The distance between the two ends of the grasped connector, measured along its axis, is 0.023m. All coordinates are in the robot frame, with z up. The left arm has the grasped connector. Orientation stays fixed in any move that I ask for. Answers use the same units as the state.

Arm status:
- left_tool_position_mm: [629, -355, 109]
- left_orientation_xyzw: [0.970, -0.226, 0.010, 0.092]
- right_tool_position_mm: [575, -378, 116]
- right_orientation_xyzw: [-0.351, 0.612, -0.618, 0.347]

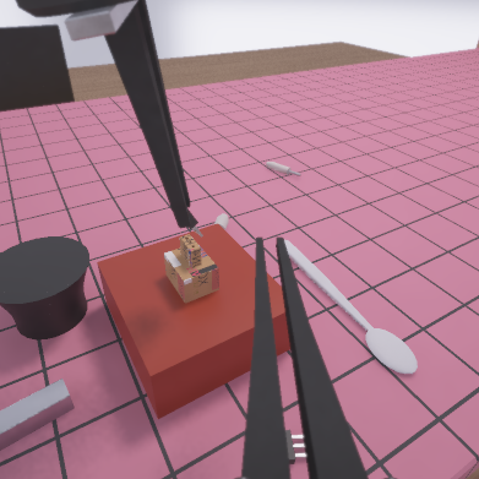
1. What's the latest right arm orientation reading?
[-0.351, 0.612, -0.618, 0.347]
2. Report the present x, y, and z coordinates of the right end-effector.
[575, -378, 116]
